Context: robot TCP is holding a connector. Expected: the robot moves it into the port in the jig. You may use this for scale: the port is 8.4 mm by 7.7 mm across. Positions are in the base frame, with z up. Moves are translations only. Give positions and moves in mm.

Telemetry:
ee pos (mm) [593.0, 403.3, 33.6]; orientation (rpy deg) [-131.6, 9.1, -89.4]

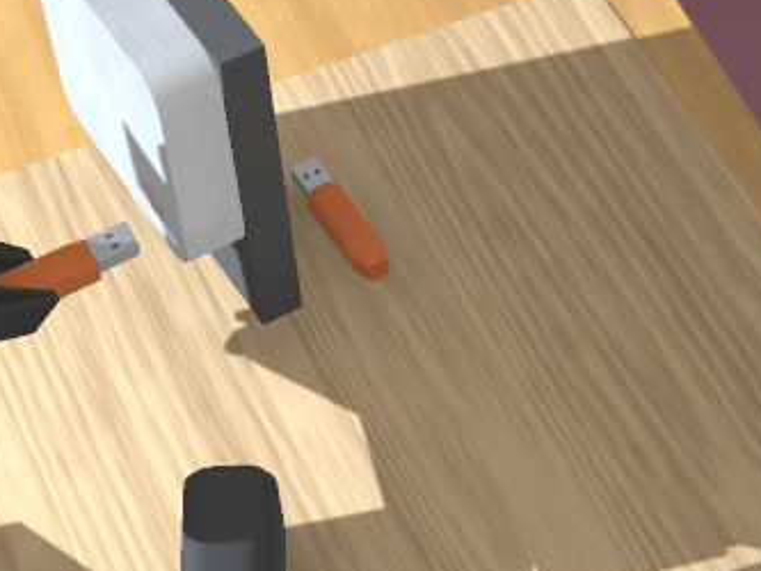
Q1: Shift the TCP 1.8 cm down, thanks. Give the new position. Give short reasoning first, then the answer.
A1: Now at [593.0, 403.3, 33.6]
Move by [0.0, 0.0, -18.0]
x: 593.0 + 0.0 = 593.0
y: 403.3 + 0.0 = 403.3
z: 33.6 - 18.0 = 15.6
Answer: [593.0, 403.3, 15.6]
